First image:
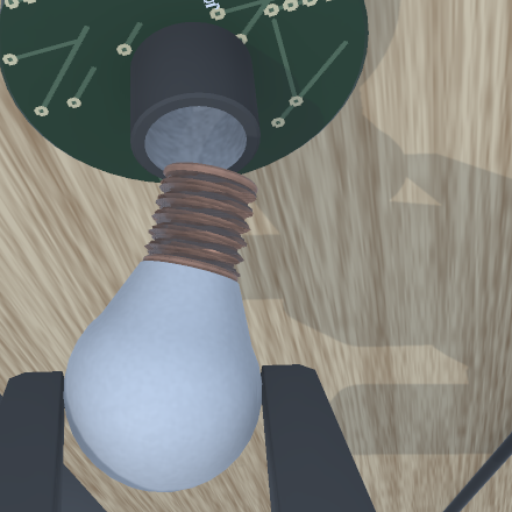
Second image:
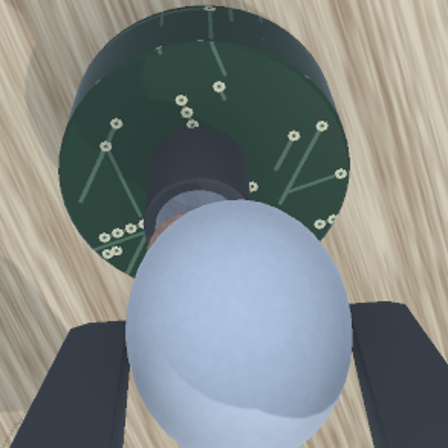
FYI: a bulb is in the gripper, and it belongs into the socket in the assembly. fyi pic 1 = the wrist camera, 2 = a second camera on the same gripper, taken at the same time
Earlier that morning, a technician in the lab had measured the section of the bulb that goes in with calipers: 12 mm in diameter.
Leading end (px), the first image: (211, 177)
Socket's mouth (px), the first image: (195, 143)
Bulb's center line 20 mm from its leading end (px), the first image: (174, 340)
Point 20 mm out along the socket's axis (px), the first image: (203, 275)
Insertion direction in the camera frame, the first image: [-0.04, -0.82, 0.57]
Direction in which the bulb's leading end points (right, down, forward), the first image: [0.22, -0.97, 0.12]
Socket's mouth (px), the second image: (198, 227)
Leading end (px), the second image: (187, 256)
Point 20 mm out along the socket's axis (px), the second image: (199, 348)
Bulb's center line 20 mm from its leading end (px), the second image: (223, 302)
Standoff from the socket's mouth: 0.0055 m
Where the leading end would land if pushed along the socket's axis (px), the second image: (187, 227)
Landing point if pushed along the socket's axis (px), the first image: (208, 143)
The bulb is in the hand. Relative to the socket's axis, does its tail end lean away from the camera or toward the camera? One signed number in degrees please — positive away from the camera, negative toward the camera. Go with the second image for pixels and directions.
-28.8
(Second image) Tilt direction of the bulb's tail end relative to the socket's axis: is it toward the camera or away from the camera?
Toward
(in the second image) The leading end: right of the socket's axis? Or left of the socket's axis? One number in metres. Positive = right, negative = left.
-0.0016
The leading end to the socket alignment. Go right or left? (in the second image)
Right
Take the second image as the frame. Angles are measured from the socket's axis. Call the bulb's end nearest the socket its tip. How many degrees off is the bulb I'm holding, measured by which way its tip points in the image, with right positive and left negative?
-12.2°
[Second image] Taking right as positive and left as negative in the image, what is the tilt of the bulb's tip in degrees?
-12.2°
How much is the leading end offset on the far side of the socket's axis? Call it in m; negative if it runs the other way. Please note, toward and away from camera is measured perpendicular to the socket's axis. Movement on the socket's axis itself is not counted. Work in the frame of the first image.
+0.0002
